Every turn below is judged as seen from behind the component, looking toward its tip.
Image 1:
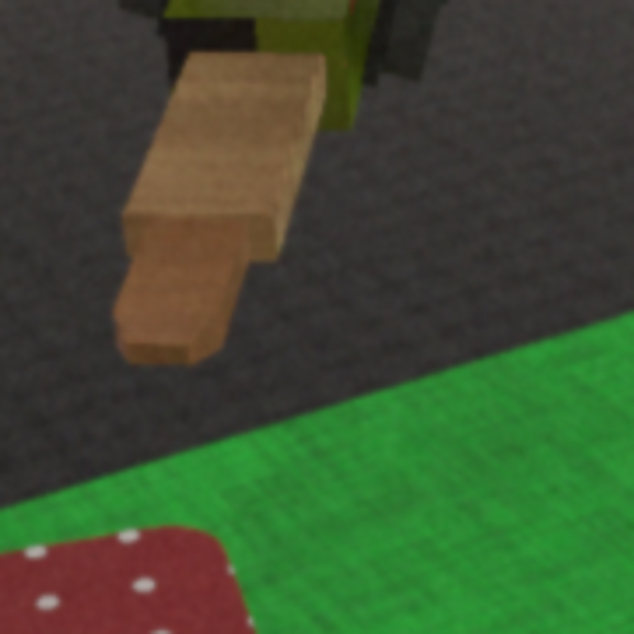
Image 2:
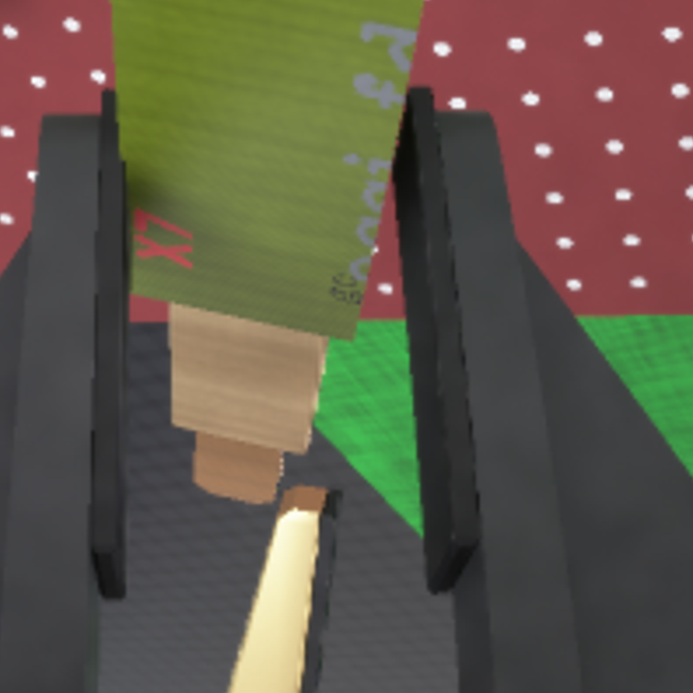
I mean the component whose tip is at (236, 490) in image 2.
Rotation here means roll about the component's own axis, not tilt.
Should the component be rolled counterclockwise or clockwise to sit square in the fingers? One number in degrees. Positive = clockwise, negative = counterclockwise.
-14.6
